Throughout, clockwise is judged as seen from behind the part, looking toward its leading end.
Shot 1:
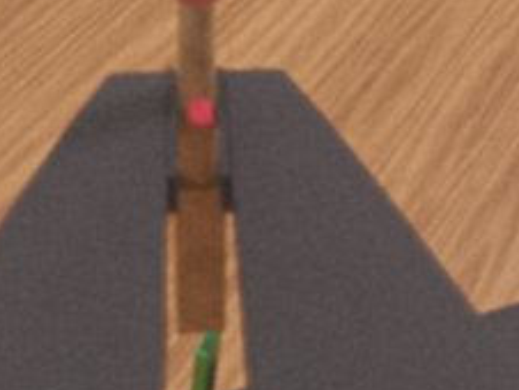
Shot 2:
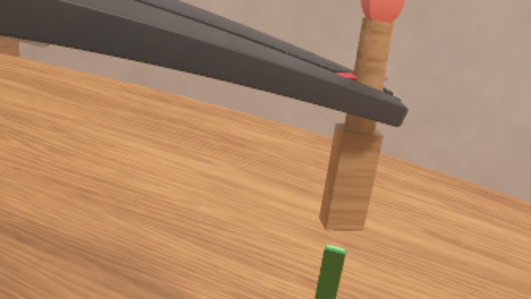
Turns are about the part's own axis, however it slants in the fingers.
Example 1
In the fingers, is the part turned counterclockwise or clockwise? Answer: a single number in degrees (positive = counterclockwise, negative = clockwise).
4
